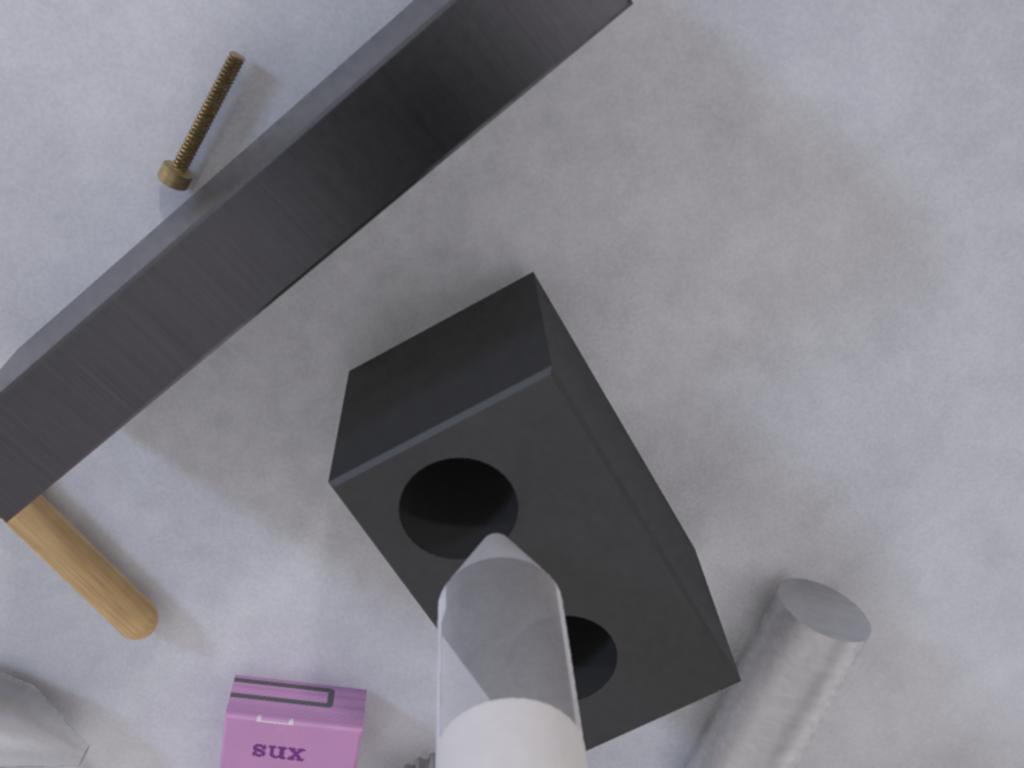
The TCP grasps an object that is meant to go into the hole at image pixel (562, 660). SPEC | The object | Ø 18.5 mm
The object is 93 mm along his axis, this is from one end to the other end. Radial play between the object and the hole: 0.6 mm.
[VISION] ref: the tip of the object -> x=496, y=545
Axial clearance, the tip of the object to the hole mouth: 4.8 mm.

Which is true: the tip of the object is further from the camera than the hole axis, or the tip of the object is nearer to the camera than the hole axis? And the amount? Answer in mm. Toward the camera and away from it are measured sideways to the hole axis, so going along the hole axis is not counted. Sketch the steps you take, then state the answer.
Tip at x=496, y=545, hole at x=562, y=660
Gap along the axis ≈ 4.8 mm
Pushed straight in, it lands at x=494, y=528
Its miss has a component of 137.7 px nearer to the camera
Scale that way ≈ 4.75 px/mm
Offset = 137.7 / 4.75 = 29.0 mm
Answer: nearer, 29.0 mm
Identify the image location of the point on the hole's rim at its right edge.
x=617, y=654
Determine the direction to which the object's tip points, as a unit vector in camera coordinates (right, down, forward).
[-0.05, -0.44, 0.90]
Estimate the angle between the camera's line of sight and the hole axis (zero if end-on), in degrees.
40 degrees
